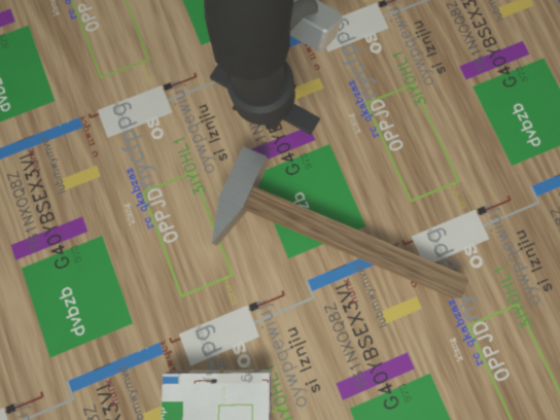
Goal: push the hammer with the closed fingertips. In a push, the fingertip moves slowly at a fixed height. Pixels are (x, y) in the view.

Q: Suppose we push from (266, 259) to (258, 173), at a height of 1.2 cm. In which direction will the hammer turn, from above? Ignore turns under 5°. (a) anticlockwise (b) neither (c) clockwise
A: a
